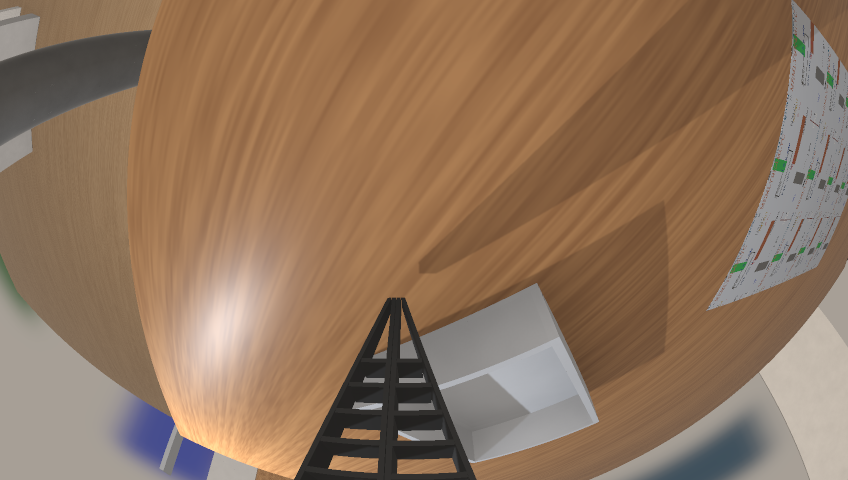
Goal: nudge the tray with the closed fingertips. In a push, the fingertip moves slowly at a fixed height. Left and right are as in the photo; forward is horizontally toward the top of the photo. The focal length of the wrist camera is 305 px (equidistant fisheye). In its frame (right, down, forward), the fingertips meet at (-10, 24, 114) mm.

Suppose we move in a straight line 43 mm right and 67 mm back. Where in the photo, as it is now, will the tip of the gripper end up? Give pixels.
(483, 384)

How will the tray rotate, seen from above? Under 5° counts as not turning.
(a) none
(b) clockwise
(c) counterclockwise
a

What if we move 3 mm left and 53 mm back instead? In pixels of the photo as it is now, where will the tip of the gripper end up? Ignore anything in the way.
(398, 374)

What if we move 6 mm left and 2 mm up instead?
(381, 306)

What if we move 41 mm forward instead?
(389, 206)

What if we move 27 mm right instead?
(467, 301)

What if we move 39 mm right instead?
(498, 300)
